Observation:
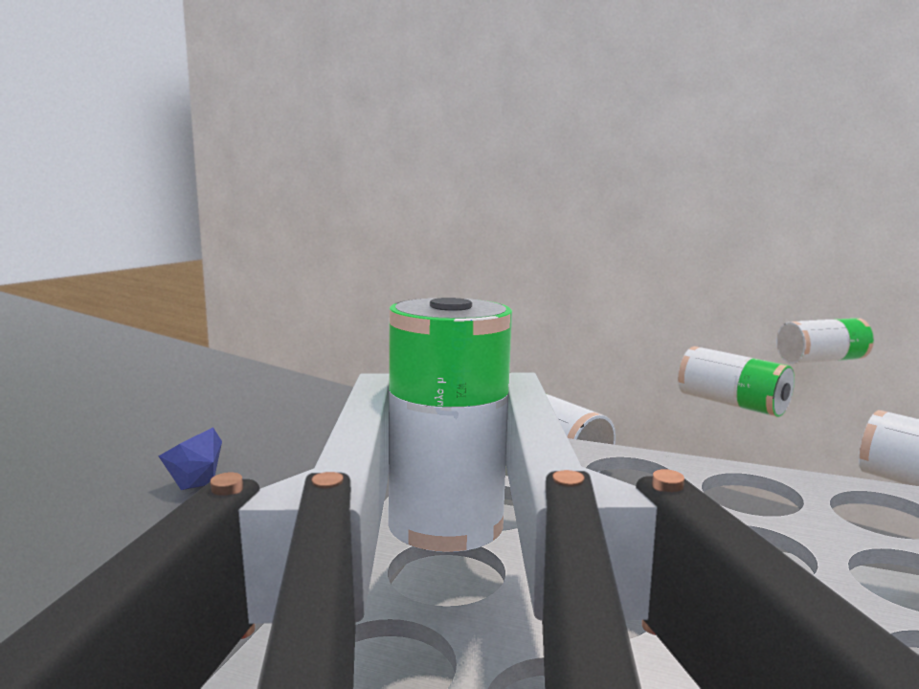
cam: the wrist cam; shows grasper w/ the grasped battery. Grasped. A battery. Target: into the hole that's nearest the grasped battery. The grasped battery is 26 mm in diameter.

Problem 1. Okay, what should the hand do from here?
It's lined up and straight, so push it straight in.

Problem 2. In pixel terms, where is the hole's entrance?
(446, 570)

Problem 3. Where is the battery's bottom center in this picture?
(445, 524)

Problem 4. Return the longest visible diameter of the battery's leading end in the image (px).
114 px

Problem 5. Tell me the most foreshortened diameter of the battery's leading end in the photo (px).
53 px

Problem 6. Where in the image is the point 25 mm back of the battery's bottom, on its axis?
(448, 419)

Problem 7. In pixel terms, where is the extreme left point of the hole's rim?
(387, 570)

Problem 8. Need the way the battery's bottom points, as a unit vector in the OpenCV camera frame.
[-0.02, 0.98, 0.22]

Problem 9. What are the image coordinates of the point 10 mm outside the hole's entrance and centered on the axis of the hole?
(446, 531)

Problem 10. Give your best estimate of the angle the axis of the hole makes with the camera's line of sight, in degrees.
58°

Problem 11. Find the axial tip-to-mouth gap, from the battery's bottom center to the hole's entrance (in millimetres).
11.5 mm

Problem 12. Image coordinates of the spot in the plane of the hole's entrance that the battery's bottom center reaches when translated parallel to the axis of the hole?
(445, 569)

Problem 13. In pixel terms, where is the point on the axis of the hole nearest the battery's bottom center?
(446, 525)
